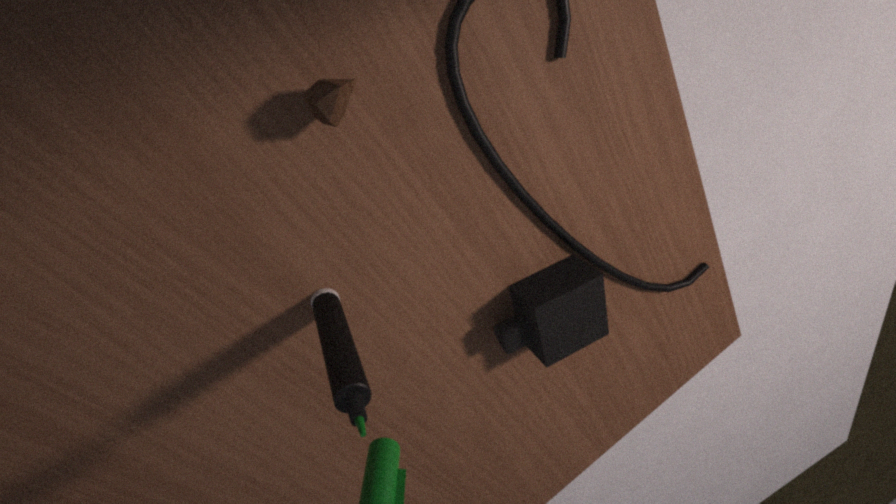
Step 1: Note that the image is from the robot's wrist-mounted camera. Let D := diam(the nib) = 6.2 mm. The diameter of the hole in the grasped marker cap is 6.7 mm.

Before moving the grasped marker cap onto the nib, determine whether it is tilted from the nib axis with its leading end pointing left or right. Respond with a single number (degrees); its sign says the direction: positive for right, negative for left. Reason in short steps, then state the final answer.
Leading end at [384, 448]
10 mm back along its center line: [380, 476]
If it were straight, that would be at [393, 475]
The difference has a component of 12.5 px left
At about 3.66 px/mm, that's 12.5 / 3.66 = 3.4 mm
Its rear end leans asin(3.4 / 10) = 20° that way, so its leading end points right
Answer: +20
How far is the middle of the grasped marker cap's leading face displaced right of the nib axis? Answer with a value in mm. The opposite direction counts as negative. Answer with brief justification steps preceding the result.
Leading end at [384, 448], nib at [363, 434]
Gap along the axis ≈ 6.6 mm
Pushed straight on, it lands at [379, 432]
Its miss has a component of 15.9 px right
Scale that way ≈ 3.3 px/mm
Offset = 15.9 / 3.3 = 4.8 mm
Answer: +4.8
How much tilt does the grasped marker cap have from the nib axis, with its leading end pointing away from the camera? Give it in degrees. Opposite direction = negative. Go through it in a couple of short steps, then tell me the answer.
Leading end at [384, 448]
10 mm back along its center line: [380, 476]
If it were straight, that would be at [393, 475]
The difference has a component of 1.5 px towards the camera
At about 2.34 px/mm, that's 1.5 / 2.34 = 0.6 mm
Its rear end leans asin(0.6 / 10) = 3° that way, so its leading end points away from the camera
Answer: +3
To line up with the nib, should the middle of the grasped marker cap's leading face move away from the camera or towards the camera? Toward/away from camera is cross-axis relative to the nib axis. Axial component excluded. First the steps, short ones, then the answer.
Leading end at [384, 448], nib at [363, 434]
Gap along the axis ≈ 6.6 mm
Pushed straight on, it lands at [379, 432]
Its miss has a component of 3.7 px away from the camera
Scale that way ≈ 2.27 px/mm
Offset = 3.7 / 2.27 = 1.6 mm
Answer: Towards
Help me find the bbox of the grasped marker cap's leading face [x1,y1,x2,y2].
[368, 436, 400, 459]
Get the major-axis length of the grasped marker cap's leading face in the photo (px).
32 px
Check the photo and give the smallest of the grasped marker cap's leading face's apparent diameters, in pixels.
23 px
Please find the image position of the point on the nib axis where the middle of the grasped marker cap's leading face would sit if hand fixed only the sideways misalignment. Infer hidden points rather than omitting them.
[368, 451]
